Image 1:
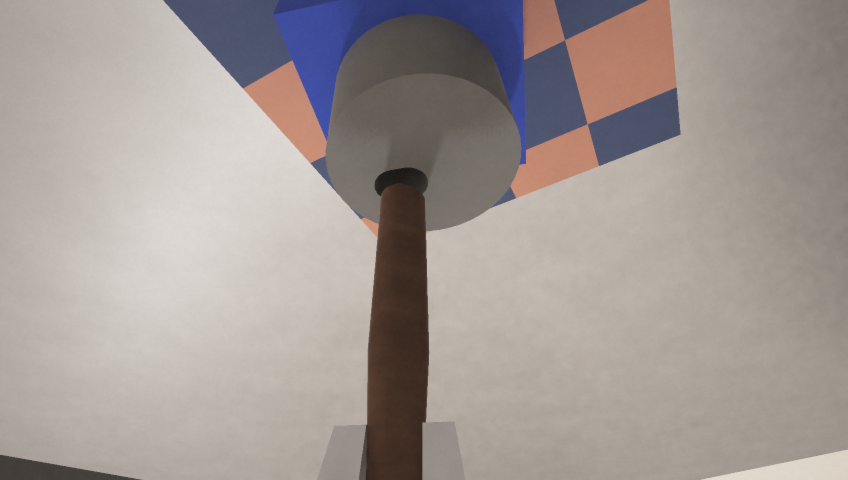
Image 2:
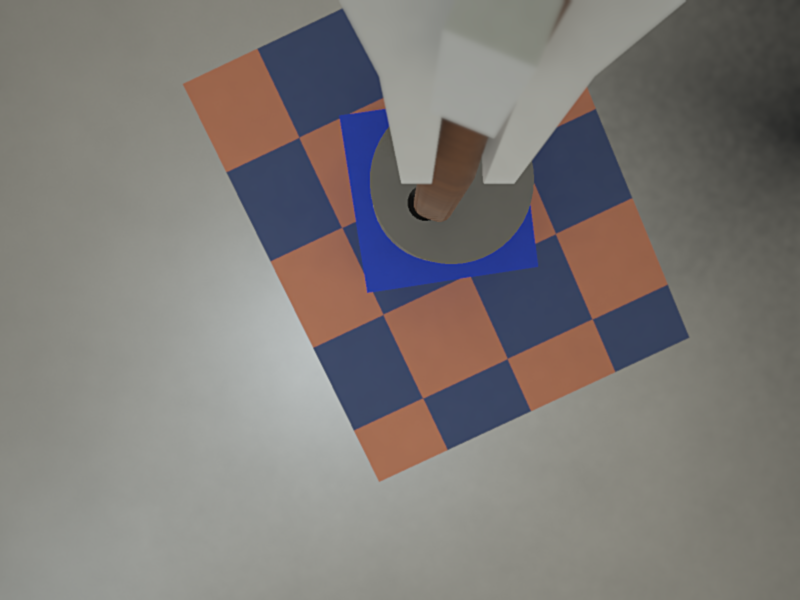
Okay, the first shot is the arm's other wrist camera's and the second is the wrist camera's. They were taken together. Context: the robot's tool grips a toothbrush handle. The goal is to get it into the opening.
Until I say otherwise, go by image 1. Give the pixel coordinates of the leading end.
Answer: (403, 192)
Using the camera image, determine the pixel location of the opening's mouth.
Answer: (401, 184)
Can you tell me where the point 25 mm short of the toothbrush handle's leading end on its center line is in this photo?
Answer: (401, 244)
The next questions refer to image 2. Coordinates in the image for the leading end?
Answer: (432, 207)
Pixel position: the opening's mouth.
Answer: (431, 201)
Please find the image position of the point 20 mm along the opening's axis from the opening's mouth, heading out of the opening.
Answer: (436, 196)
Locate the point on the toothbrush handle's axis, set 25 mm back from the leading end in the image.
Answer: (437, 194)
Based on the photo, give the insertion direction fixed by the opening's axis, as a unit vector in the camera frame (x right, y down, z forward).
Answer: [-0.04, -0.10, 0.99]
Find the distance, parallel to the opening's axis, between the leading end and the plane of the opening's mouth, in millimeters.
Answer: 1.2 mm
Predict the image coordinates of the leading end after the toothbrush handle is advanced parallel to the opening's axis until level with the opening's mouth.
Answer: (432, 207)
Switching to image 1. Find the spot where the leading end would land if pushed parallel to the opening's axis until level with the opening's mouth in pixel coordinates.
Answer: (403, 189)
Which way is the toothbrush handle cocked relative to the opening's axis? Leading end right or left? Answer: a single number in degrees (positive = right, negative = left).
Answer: 2.3
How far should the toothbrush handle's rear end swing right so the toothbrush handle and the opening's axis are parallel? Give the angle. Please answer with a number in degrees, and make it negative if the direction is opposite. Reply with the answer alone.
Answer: 2.3
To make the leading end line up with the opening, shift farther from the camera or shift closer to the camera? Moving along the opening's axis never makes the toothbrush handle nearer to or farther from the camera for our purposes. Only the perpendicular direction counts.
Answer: closer
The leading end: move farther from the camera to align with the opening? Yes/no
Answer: no
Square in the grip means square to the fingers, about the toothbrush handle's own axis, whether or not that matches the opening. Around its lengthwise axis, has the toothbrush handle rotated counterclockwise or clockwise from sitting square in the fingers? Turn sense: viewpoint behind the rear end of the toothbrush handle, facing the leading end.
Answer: clockwise
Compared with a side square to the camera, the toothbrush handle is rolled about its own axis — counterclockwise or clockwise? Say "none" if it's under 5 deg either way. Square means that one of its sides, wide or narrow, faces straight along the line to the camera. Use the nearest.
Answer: clockwise
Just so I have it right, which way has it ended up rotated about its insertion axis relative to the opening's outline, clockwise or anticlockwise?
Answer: Clockwise
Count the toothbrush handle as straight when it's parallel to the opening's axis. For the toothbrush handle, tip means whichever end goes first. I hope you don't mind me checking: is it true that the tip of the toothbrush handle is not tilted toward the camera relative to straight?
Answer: Yes
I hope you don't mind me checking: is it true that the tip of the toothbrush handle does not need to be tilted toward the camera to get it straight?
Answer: No
